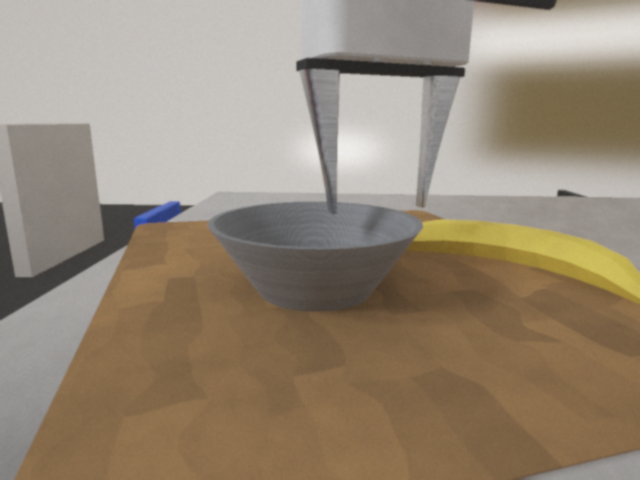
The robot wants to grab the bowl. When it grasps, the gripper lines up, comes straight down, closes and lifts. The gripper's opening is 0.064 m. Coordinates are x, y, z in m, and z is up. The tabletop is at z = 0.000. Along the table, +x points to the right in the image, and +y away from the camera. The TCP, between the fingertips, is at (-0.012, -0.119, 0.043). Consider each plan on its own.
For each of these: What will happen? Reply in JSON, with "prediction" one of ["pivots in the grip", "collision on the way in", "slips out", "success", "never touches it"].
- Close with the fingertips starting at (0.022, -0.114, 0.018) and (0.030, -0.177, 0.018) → {"prediction": "never touches it"}
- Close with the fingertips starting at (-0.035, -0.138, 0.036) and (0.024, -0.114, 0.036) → {"prediction": "pivots in the grip"}
